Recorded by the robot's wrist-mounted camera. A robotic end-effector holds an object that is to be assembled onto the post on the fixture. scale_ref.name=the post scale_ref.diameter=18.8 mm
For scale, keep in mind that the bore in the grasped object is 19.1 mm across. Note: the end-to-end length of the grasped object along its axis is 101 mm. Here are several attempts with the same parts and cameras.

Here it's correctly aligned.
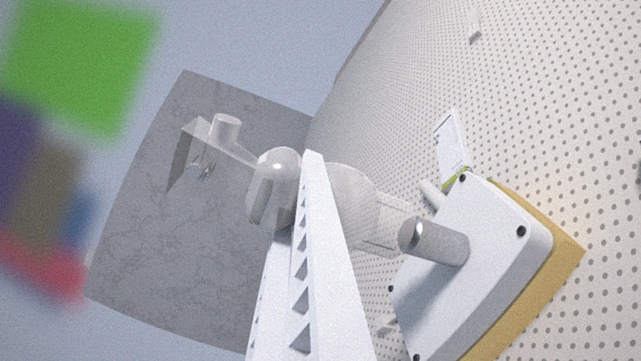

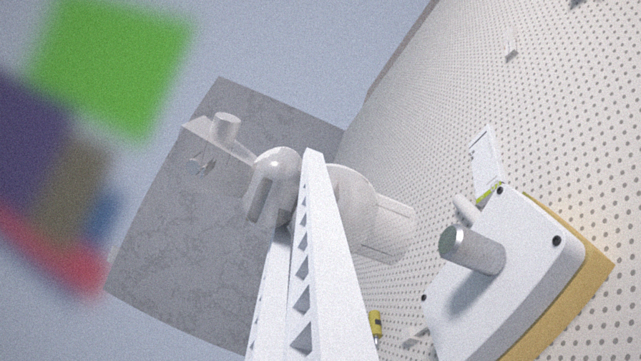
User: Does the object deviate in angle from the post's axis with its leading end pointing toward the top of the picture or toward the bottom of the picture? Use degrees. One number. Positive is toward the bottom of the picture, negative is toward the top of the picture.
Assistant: -1.5

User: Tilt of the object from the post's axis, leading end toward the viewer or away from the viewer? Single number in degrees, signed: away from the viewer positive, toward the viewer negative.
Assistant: -1.1
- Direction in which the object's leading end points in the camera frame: [0.92, 0.37, 0.11]

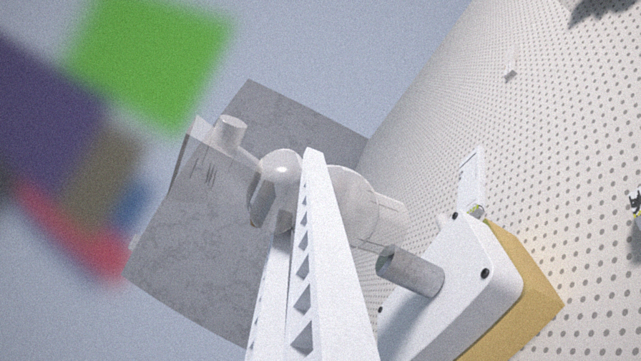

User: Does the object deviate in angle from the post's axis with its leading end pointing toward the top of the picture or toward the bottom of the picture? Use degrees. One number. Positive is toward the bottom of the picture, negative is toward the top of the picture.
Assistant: -8.1

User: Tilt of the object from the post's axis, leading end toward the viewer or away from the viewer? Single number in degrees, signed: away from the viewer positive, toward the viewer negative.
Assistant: +20.2
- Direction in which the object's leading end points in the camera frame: [0.87, 0.32, 0.38]

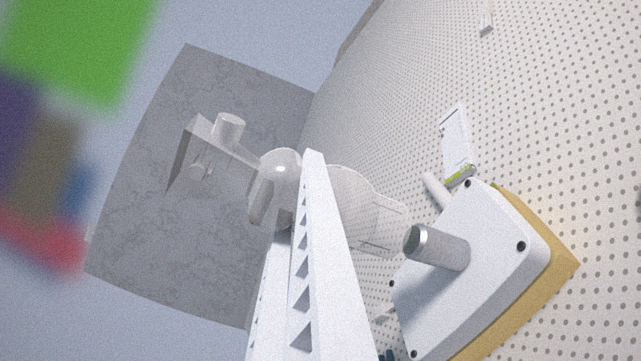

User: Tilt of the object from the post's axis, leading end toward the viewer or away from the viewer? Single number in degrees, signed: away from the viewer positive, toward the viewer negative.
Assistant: +3.1
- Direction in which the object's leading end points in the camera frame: [0.88, 0.35, 0.31]

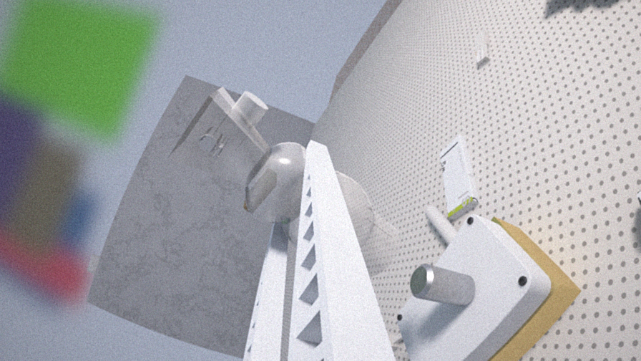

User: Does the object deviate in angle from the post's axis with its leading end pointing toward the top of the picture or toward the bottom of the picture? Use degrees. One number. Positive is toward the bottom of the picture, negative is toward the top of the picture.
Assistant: +13.8

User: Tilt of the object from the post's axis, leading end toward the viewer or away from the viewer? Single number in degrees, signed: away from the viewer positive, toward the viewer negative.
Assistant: +11.4
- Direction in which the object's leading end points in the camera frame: [0.75, 0.57, 0.35]

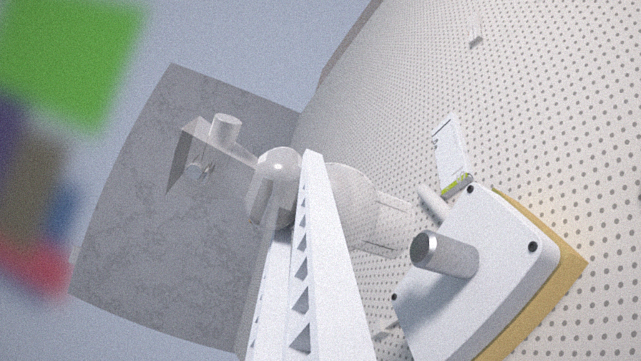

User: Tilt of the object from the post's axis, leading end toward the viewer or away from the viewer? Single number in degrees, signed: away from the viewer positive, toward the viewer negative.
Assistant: -3.3
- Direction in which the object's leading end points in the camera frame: [0.91, 0.34, 0.23]

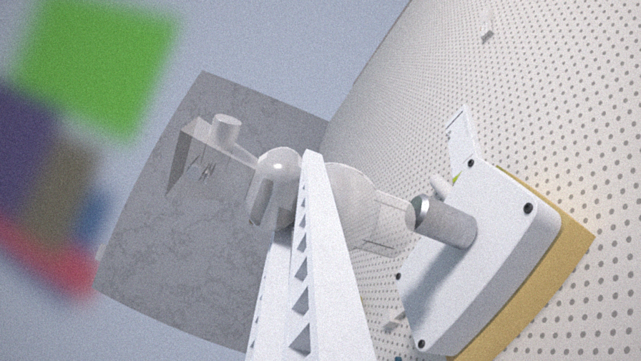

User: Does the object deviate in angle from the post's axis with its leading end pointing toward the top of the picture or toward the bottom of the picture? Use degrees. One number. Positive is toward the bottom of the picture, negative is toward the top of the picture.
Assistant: -2.4

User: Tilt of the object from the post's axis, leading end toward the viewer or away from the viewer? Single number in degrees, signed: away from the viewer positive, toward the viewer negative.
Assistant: +3.8
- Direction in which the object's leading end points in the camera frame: [0.91, 0.33, 0.24]

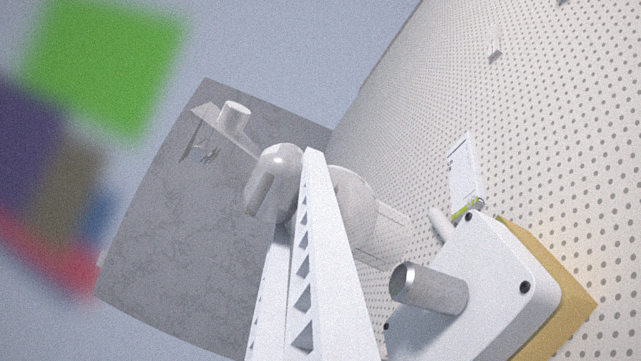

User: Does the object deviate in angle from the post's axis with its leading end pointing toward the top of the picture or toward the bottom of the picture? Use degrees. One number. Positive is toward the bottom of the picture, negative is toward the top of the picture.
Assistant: +4.9

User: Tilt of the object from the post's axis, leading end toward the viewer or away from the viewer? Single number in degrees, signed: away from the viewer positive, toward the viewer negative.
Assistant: +2.9
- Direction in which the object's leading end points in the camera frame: [0.87, 0.47, 0.18]
